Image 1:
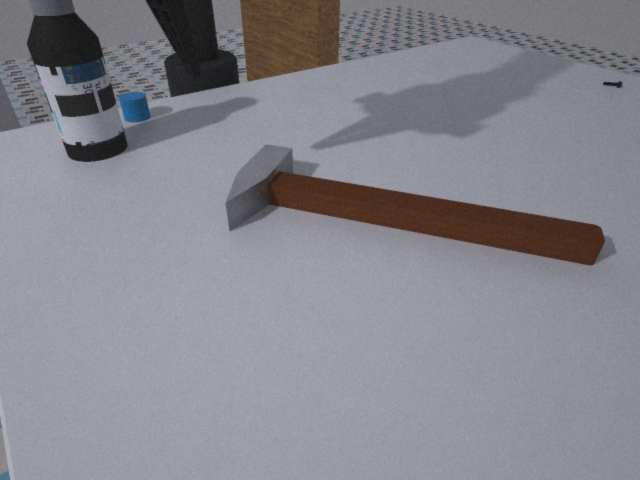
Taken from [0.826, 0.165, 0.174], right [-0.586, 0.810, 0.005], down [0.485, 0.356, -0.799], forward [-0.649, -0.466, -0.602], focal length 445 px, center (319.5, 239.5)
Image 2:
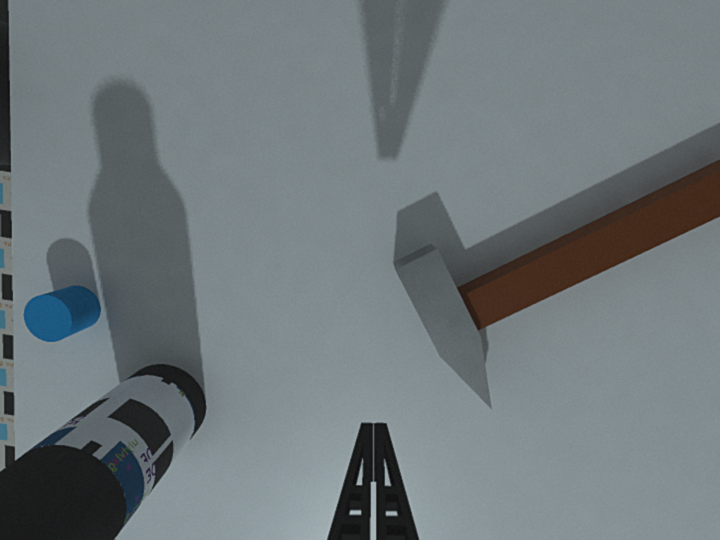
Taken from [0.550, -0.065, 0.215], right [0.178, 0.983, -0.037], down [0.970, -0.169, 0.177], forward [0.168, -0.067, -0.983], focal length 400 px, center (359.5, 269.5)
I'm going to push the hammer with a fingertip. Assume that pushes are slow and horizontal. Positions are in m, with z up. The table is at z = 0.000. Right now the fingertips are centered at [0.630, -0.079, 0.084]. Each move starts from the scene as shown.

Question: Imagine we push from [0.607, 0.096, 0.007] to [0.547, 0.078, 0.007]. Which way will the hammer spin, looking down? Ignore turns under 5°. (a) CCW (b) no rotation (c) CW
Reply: a

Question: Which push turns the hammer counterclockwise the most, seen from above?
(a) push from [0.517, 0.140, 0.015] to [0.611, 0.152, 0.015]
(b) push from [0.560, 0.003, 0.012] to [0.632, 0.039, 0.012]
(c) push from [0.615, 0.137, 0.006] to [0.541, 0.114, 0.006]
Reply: (c)

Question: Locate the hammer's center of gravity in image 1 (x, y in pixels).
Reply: [281, 184]

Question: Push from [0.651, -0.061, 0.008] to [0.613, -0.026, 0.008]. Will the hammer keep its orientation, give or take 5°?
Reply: Yes.

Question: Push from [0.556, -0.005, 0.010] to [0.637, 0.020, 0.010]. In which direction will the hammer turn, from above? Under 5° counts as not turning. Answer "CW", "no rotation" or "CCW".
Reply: CW

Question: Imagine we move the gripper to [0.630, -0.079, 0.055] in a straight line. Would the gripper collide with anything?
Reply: No.

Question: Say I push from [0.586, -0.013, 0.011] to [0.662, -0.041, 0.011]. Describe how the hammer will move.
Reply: It slides, and turns clockwise by about 30° (seen from above).

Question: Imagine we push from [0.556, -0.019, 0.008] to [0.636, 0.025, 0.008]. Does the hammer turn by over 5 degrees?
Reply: Yes

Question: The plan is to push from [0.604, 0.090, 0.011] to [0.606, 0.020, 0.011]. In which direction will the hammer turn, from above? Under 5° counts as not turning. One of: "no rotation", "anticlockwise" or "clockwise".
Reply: anticlockwise

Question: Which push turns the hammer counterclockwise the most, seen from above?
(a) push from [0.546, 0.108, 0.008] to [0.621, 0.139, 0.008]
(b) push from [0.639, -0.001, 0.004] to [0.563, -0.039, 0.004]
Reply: (b)

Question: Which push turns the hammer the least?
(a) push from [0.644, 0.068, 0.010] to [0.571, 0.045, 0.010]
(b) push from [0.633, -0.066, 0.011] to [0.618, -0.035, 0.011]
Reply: (b)

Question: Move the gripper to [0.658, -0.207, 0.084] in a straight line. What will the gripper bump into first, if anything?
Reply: The bottle
